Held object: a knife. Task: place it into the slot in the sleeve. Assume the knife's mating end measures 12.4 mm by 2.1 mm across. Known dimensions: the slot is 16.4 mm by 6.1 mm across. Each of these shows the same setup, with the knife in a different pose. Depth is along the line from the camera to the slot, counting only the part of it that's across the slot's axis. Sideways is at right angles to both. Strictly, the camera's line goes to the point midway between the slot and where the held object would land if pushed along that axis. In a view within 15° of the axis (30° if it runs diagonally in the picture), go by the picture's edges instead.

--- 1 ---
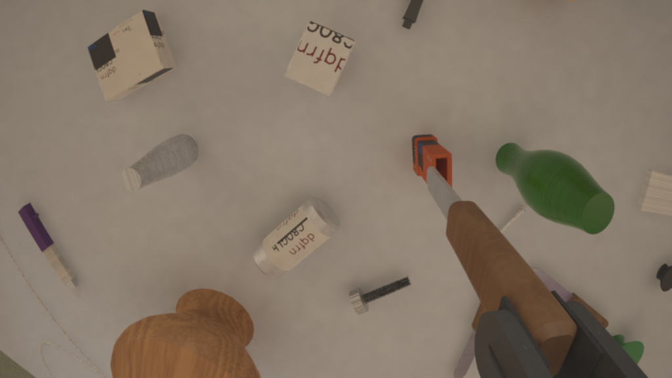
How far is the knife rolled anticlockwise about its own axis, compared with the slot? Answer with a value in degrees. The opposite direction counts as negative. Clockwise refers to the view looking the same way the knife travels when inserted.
-6
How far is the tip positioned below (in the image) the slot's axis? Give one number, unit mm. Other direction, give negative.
0.3

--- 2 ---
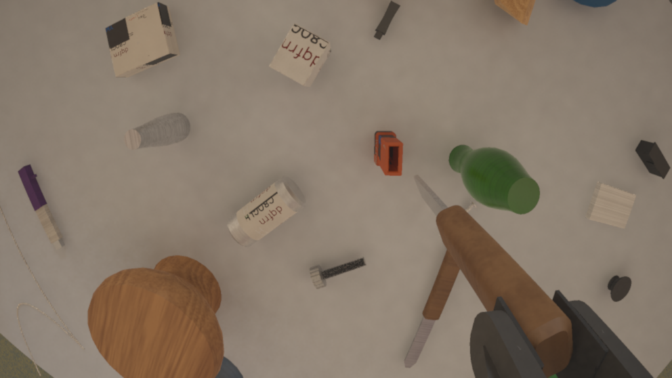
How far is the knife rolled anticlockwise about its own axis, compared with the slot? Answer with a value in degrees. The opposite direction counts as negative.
24
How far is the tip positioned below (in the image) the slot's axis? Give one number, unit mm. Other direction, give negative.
4.7

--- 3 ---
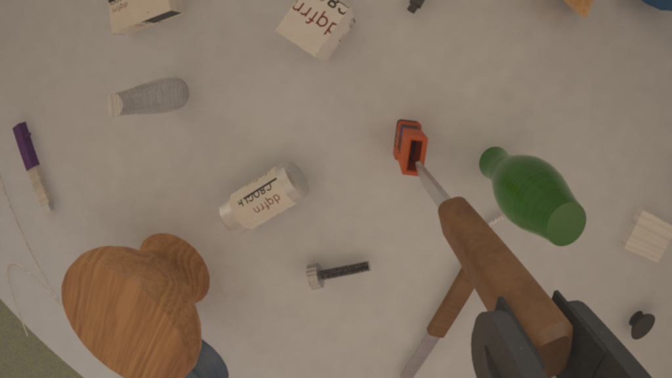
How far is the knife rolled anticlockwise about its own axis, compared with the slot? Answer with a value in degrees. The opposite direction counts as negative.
24
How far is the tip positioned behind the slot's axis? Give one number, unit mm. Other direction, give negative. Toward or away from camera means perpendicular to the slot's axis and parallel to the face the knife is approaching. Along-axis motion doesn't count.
6.3

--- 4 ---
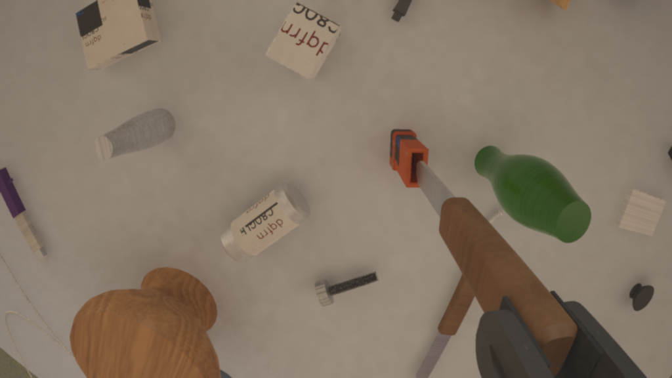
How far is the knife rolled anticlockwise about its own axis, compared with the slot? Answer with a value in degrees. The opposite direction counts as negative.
0
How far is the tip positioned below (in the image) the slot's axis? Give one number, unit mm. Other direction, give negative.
0.0

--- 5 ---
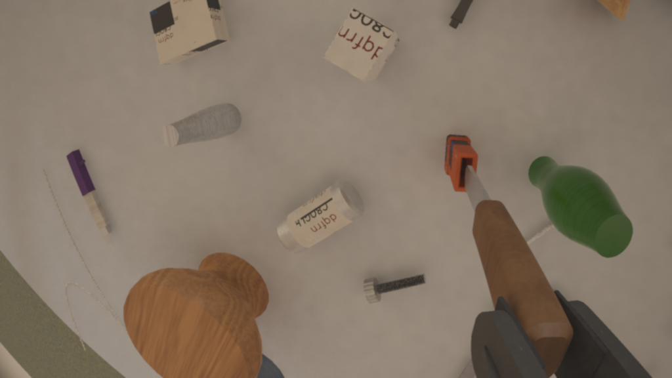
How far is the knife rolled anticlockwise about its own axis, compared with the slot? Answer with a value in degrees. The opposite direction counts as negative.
0
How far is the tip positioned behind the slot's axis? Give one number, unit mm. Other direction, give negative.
0.0

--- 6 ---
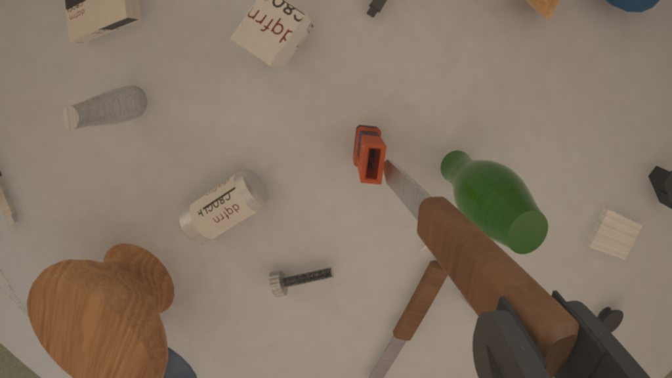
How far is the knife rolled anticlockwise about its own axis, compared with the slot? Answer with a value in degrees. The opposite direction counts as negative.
6
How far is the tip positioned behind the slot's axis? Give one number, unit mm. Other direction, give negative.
3.3

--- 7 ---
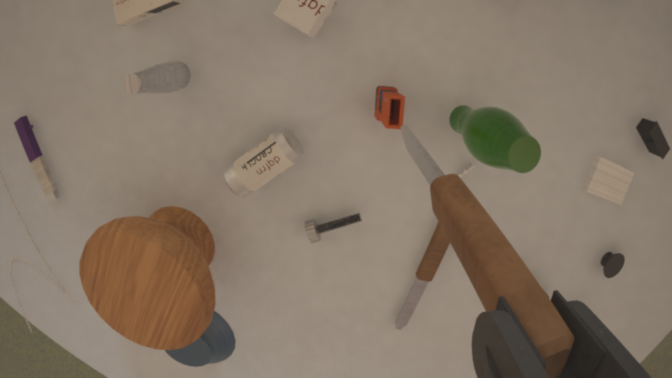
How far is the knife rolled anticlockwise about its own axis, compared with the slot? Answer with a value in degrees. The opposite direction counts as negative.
17
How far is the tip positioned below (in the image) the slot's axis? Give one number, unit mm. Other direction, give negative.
2.6

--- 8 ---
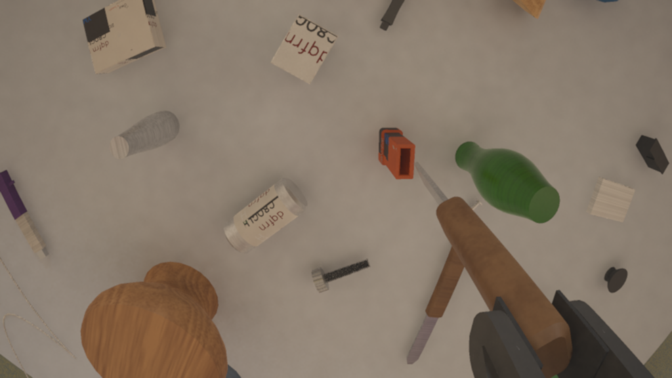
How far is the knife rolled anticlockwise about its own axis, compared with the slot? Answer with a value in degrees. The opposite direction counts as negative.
29
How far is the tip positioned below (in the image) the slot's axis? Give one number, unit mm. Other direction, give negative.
-3.3
